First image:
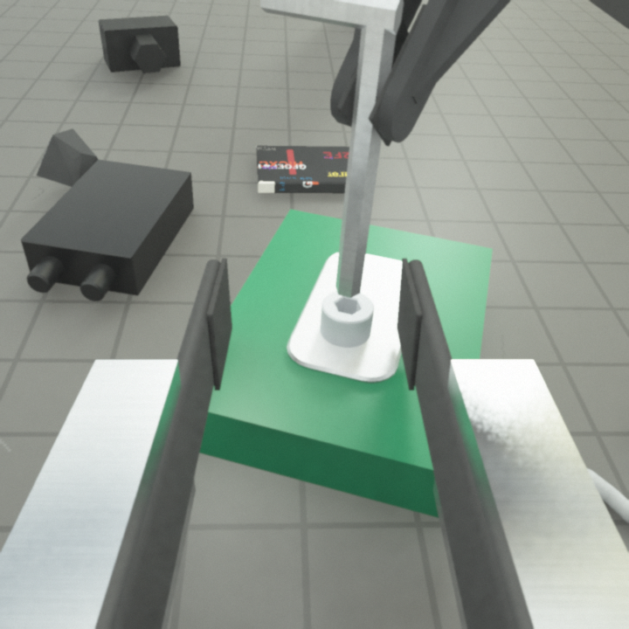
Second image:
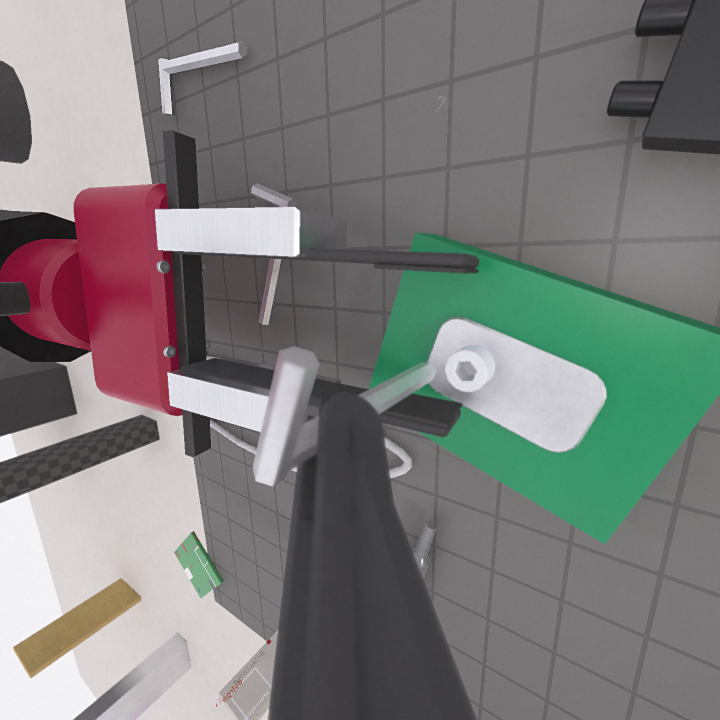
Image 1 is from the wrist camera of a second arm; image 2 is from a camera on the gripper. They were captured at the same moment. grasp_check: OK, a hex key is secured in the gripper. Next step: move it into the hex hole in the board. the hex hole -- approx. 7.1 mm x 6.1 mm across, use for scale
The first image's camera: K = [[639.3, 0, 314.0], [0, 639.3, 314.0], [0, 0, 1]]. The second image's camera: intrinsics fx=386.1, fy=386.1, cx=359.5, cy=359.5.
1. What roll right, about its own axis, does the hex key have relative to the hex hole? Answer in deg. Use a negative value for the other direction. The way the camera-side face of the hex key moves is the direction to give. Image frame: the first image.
-4

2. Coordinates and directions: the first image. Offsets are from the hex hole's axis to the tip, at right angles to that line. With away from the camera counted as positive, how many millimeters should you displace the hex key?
8 mm

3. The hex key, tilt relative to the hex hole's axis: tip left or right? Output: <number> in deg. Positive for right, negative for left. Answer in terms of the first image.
0

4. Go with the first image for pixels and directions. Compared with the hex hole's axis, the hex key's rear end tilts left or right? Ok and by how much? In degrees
0°
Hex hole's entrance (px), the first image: (348, 305)
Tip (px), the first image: (347, 290)
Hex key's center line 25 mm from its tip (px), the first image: (358, 196)
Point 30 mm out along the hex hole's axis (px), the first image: (360, 200)
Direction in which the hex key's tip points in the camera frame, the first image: [-0.06, 0.76, 0.65]
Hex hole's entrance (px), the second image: (464, 371)
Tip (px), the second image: (427, 371)
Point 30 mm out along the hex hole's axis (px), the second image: (421, 402)
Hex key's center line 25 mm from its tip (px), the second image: (382, 396)
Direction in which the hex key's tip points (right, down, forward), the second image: [0.58, -0.23, 0.78]
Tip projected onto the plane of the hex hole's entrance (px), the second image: (441, 362)
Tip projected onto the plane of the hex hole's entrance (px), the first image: (343, 325)

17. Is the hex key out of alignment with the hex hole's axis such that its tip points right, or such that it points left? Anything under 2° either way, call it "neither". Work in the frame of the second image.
neither

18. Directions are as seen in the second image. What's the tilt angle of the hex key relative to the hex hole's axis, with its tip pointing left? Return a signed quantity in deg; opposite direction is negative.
-1
